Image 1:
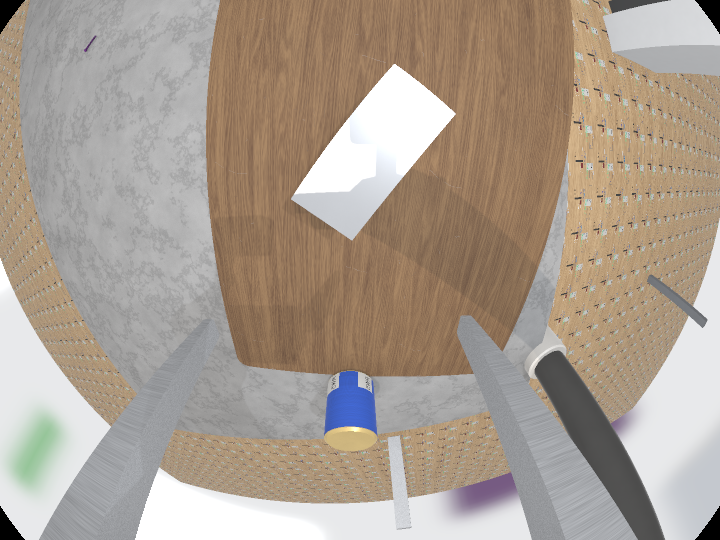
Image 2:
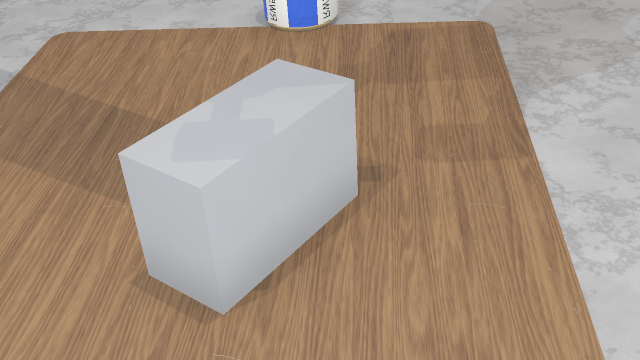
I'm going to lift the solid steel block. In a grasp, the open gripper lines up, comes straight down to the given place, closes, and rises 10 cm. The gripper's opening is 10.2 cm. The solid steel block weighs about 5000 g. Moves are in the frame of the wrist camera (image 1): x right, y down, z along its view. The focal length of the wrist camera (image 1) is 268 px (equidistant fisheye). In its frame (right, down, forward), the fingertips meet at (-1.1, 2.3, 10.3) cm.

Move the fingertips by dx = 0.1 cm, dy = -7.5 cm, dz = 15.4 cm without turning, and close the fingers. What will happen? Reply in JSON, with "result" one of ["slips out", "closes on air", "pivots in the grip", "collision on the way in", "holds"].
{"result": "slips out"}

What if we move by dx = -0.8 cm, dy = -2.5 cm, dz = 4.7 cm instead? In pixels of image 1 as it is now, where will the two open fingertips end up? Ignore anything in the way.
(243, 268) and (417, 264)

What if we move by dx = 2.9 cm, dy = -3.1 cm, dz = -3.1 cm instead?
(246, 248) and (565, 244)
